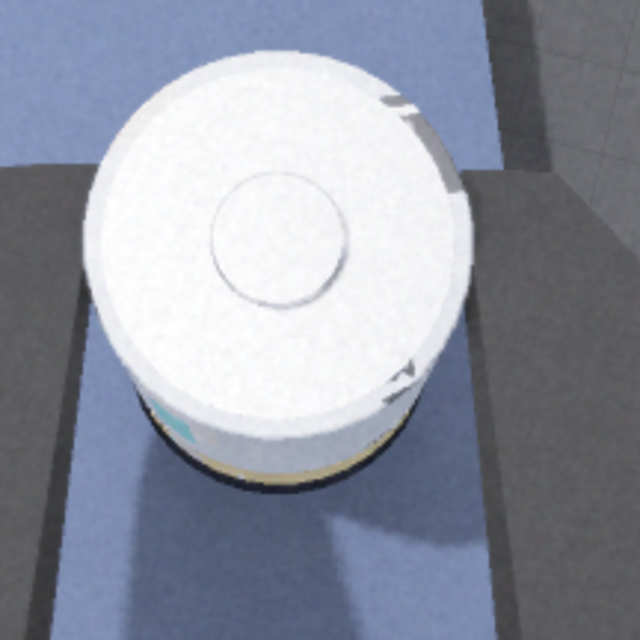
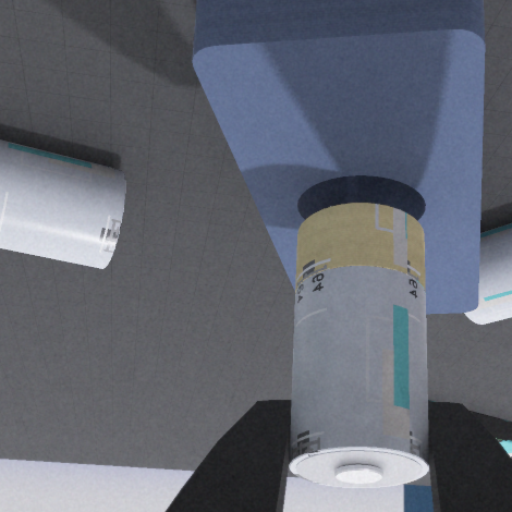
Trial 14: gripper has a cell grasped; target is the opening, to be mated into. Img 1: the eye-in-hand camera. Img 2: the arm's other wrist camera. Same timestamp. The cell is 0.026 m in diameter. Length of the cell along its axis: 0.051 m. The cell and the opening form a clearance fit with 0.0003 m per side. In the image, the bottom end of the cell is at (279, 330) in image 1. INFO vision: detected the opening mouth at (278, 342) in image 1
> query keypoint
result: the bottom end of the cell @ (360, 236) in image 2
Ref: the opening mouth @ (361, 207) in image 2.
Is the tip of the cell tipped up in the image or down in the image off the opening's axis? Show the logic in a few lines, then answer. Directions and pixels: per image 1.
Tip at (279, 330)
50 mm back along its center line: (277, 241)
If it were straight, that would be at (281, 179)
The difference has a component of 61.3 px down in the image
At about 14.61 px/mm, that's 61.3 / 14.61 = 4.2 mm
Its tail end leans asin(4.2 / 50) = 5° that way, so its tip points up in the image
So: up
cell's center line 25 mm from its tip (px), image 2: (360, 347)
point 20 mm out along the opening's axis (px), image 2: (360, 297)
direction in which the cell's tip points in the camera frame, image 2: [0.02, -0.93, 0.38]
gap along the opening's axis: 6.6 mm
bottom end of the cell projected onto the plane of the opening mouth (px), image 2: (361, 207)
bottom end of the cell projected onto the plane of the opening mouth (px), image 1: (279, 345)
